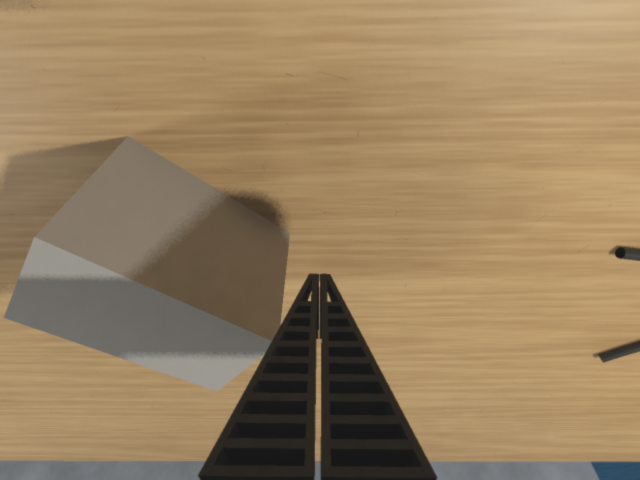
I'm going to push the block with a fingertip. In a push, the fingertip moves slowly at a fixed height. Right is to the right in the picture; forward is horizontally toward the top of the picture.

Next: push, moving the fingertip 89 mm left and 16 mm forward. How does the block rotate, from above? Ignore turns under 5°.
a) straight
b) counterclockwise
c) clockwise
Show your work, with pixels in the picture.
The push goes from (319, 278) to (55, 245).
In the picture, it goes mostly left.
The center of mass is at (173, 267). Projected to the push's height, it's at (149, 322).
The push's line passes above the center of mass.
Pushing left, above the center of mass, turns it counterclockwise.
Answer: b
